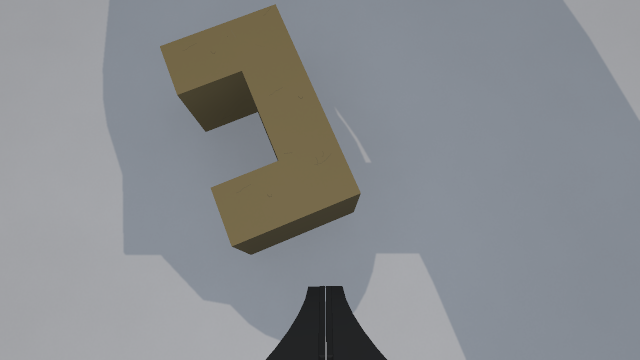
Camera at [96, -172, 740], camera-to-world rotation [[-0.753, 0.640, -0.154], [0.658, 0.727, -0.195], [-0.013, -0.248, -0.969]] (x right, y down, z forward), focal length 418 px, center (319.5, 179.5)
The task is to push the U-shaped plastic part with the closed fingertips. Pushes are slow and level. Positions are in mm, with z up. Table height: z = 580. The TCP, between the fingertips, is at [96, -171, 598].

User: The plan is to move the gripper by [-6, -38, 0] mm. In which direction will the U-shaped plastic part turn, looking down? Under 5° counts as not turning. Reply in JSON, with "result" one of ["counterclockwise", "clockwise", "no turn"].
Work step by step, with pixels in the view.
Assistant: The push goes from [325, 291] to [266, 193].
In the view, it goes mostly up.
The center of mass is at [271, 131].
The push's line passes left of the center of mass.
Pushing up, left of the center of mass, turns it clockwise.
Answer: {"result": "clockwise"}
